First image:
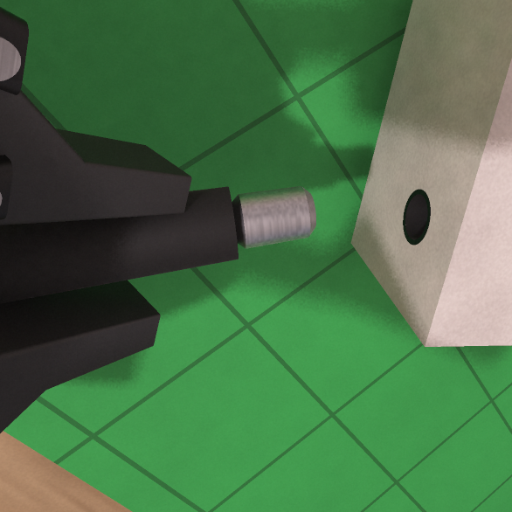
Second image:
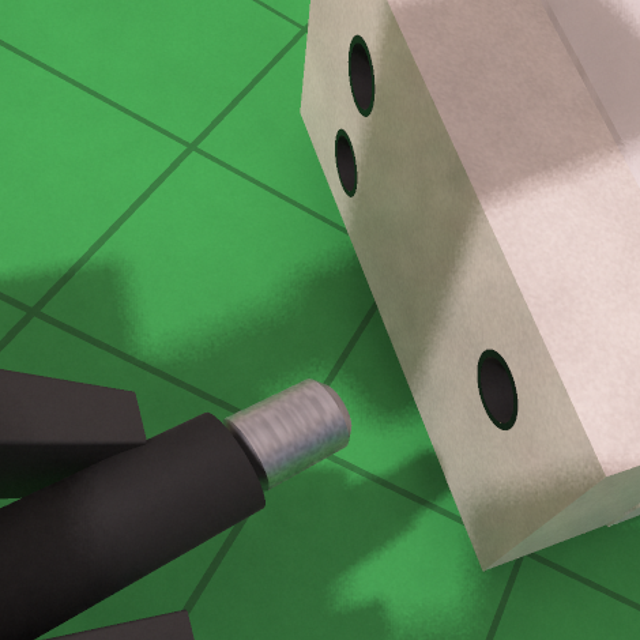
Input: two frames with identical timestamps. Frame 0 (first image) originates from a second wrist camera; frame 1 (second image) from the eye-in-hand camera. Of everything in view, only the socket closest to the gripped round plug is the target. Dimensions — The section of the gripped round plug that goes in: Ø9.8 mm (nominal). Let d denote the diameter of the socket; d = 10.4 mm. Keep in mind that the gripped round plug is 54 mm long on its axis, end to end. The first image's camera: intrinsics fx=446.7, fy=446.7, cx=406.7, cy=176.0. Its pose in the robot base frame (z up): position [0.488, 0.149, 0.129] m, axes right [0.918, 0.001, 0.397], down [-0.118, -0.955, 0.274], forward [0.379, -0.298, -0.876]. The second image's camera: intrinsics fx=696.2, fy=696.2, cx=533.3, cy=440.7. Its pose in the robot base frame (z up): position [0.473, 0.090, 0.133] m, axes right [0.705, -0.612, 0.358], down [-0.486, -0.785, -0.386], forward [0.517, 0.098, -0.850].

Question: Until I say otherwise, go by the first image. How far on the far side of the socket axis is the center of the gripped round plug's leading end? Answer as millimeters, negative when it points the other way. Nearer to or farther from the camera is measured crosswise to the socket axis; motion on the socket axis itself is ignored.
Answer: -6

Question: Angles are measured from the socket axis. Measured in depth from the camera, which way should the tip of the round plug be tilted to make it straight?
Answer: Away from the camera

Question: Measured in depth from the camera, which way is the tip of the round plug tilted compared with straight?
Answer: Toward the camera
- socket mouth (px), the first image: x=416, y=216
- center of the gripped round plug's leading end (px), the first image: x=311, y=210
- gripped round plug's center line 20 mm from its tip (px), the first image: x=195, y=228
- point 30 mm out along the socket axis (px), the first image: x=283, y=199
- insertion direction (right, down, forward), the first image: [0.88, 0.16, 0.45]
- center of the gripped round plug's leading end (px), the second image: x=335, y=408
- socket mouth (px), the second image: x=496, y=390
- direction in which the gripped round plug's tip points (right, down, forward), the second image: [0.70, -0.47, 0.54]
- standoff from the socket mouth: 26 mm
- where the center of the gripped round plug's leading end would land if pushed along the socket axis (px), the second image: x=508, y=369
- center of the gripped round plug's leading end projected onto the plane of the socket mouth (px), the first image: x=428, y=225

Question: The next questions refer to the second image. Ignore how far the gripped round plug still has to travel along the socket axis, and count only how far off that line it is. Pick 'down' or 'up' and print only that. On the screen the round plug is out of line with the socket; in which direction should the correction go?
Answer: down
